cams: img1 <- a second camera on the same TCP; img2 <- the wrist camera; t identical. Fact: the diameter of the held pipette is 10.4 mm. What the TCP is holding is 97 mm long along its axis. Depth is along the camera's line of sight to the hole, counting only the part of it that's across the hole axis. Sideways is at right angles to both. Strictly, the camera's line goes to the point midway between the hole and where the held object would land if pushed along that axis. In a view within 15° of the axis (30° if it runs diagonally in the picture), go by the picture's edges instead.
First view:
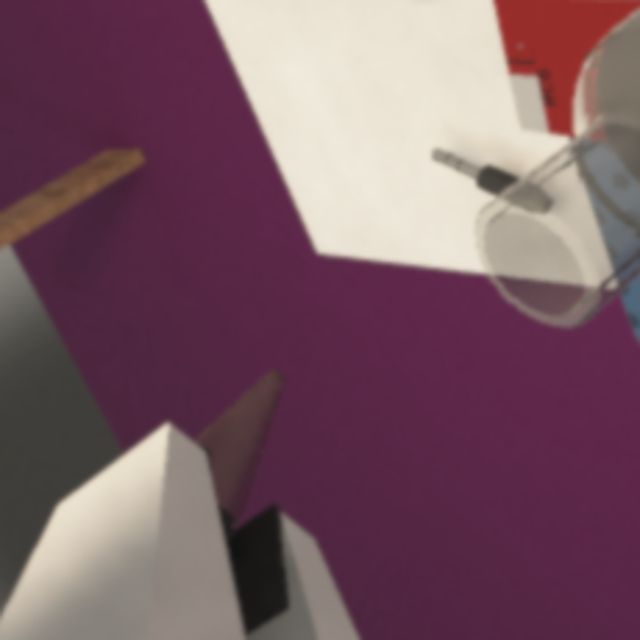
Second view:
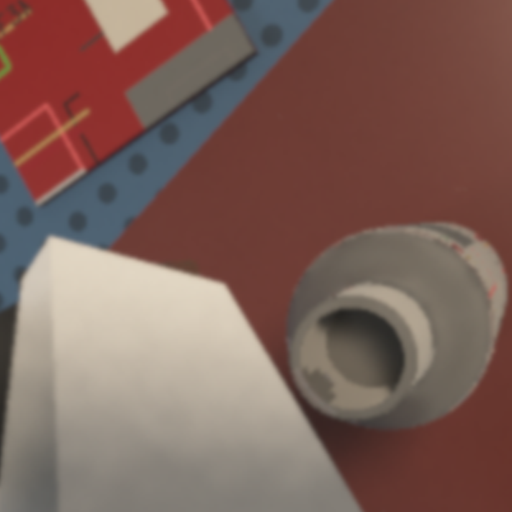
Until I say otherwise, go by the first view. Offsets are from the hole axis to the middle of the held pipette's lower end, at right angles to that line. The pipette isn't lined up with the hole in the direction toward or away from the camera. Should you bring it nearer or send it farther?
Nearer

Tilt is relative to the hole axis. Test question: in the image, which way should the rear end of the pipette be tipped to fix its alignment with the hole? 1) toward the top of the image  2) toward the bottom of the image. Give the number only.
1

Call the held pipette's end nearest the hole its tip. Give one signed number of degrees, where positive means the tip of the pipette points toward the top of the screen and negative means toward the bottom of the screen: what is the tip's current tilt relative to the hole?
19.1

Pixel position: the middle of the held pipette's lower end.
(278, 375)

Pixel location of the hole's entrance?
(532, 265)

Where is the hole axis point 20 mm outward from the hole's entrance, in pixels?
(408, 365)

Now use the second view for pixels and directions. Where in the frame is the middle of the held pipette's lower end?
(191, 269)

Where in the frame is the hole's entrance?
(351, 359)

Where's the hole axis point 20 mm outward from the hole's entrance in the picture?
(319, 385)

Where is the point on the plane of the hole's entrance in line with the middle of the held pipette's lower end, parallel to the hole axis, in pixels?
(254, 258)

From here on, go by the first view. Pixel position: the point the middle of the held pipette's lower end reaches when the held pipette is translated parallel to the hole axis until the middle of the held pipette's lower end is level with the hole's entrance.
(424, 264)

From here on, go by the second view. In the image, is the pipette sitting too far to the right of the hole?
No

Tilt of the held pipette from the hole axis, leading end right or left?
right
